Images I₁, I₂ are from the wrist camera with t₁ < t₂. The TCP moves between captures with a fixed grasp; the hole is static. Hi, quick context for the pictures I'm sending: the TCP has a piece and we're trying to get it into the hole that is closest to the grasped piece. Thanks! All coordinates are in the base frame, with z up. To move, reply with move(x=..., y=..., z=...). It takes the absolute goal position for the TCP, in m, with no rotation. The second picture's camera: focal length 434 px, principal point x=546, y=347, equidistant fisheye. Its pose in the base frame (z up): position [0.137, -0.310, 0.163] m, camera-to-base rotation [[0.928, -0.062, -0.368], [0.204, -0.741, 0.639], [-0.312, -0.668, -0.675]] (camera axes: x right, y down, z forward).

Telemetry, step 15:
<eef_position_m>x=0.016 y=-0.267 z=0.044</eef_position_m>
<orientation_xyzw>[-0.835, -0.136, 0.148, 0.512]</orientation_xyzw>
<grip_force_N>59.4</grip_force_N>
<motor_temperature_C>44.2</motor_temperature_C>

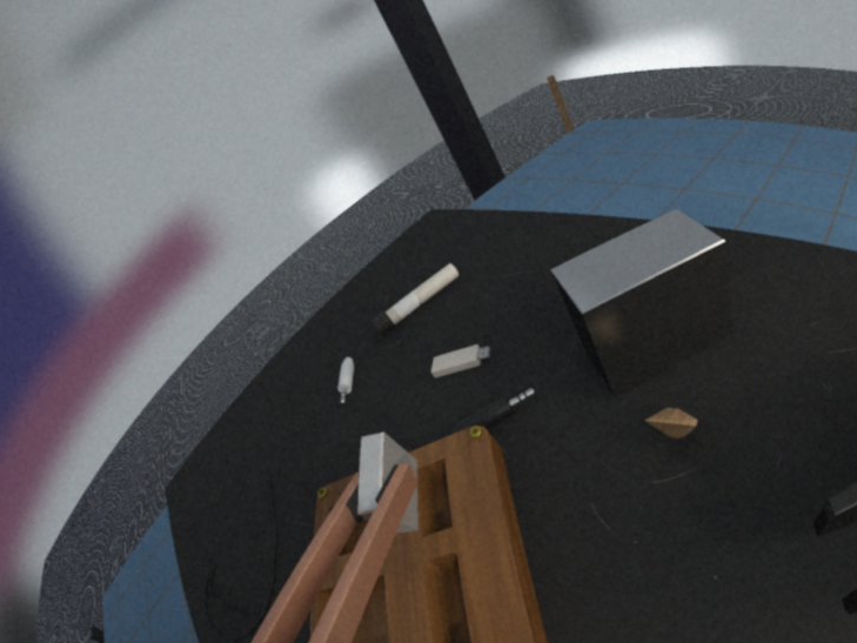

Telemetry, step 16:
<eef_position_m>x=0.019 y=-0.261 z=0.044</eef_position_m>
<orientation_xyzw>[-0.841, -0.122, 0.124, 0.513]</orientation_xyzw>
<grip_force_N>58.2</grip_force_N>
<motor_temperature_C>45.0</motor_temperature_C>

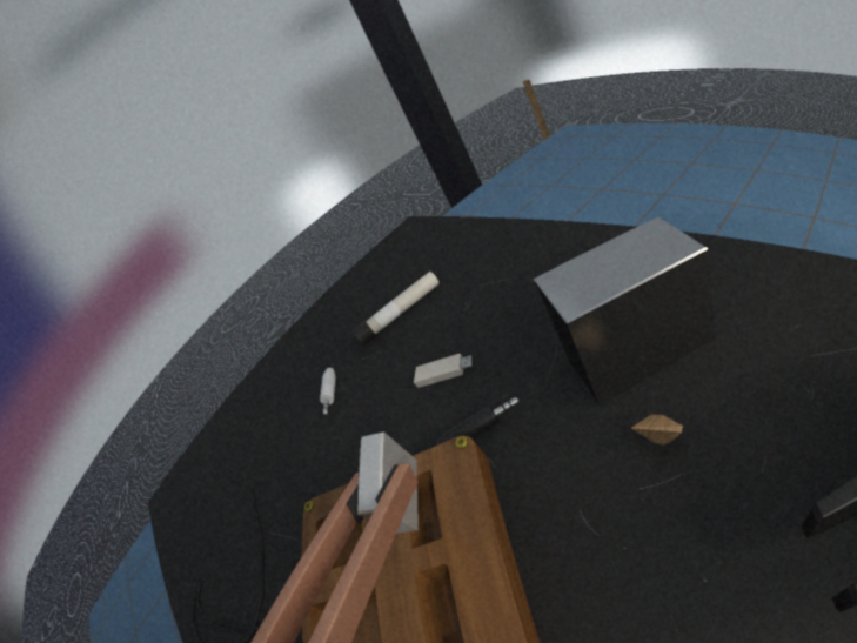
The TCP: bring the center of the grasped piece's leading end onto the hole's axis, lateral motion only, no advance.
move(x=0.019, y=-0.261, z=0.044)
